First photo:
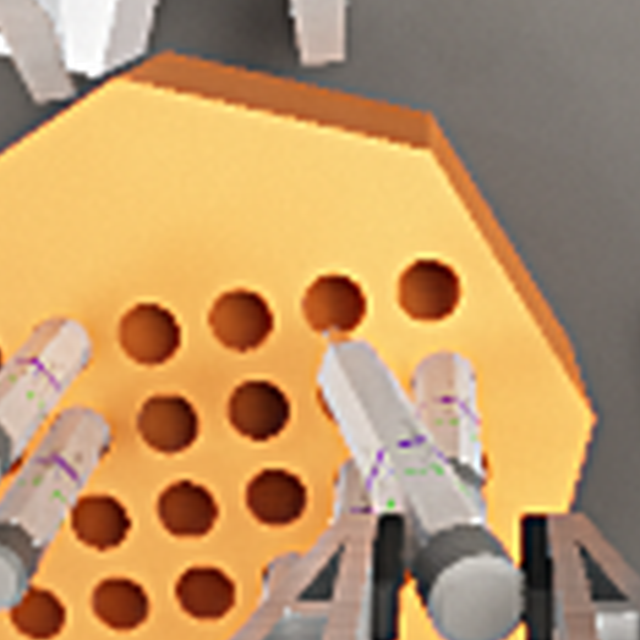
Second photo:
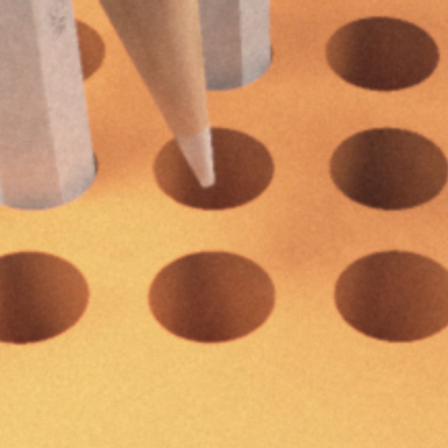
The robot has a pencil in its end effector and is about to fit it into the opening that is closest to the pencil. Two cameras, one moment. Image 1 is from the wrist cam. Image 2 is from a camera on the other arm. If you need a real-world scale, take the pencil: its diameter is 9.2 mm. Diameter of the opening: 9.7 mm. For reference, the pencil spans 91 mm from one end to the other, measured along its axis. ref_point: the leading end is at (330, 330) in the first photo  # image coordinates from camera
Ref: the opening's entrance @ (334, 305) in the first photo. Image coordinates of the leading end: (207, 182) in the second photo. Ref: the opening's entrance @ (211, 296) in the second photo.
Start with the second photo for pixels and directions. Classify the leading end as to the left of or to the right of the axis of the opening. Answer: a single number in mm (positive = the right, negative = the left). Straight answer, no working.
0.2
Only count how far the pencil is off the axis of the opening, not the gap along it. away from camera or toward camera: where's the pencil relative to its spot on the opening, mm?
away from camera, 1.0 mm
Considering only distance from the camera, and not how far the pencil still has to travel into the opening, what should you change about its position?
Move it closer to the camera
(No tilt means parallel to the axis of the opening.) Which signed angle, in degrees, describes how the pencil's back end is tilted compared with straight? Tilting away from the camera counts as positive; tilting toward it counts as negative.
+3°
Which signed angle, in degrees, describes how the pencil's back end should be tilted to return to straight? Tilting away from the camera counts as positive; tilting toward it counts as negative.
-3°
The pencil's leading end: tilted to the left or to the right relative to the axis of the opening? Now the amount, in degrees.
right, 11 deg
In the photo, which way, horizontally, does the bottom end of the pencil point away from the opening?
Right
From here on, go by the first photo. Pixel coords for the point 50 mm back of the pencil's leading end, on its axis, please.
(394, 449)
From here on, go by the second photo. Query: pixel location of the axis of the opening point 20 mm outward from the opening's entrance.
(197, 71)
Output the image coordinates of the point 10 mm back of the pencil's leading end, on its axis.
(169, 60)
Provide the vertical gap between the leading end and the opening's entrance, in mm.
10.0 mm
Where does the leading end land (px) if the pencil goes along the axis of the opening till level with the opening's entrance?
(214, 286)
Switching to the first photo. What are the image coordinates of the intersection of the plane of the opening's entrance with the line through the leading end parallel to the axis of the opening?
(334, 312)
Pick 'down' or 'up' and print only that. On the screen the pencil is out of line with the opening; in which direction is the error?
down
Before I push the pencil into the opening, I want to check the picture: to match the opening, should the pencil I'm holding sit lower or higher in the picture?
higher
